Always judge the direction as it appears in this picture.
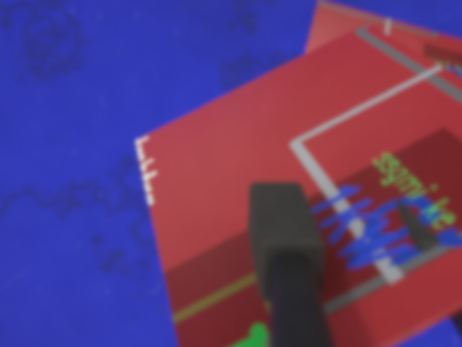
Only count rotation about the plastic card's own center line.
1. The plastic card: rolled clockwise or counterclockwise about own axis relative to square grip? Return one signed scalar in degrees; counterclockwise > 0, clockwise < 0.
27
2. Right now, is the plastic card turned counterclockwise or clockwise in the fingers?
counterclockwise
